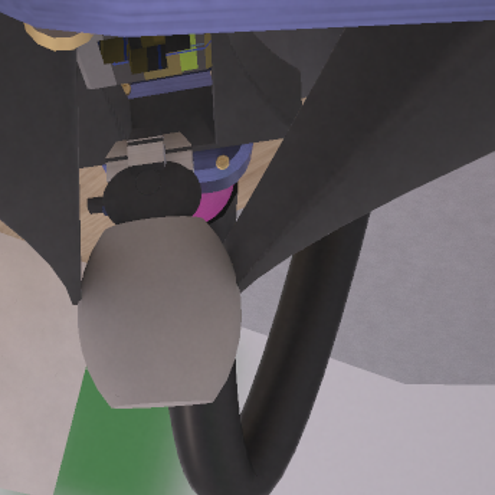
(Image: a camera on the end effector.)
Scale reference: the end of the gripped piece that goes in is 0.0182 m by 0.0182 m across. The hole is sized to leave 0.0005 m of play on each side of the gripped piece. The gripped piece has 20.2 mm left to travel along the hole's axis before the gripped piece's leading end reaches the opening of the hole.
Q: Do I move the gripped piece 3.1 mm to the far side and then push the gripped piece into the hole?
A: No. That move goes the wrong way. Shift the gripped piece 3.1 mm to the near side. Then guide it straight in.
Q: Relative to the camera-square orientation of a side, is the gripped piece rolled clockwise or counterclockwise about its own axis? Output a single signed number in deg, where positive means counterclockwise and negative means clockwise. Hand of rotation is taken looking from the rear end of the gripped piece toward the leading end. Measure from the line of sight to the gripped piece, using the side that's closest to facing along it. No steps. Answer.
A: 5.7
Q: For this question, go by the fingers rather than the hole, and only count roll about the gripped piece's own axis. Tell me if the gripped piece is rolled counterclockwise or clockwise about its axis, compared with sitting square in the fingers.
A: Counterclockwise
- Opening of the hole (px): (144, 45)
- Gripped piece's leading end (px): (149, 143)
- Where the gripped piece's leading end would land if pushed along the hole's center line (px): (145, 54)
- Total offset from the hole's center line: 3.1 mm
